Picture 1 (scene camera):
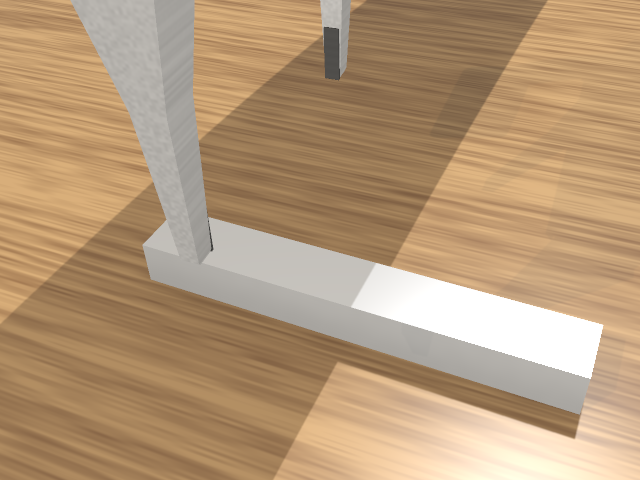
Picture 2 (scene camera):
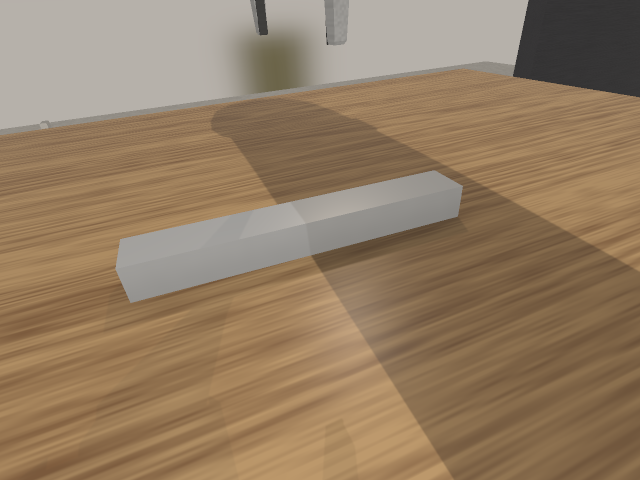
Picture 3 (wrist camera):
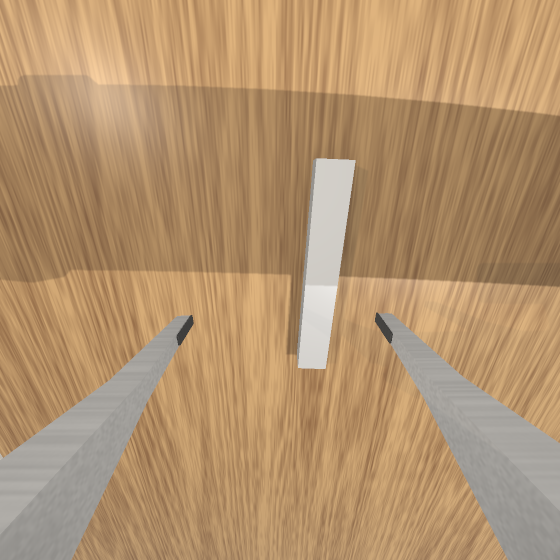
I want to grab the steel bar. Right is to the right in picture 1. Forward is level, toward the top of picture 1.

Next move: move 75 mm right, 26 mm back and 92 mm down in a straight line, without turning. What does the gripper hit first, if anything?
The table
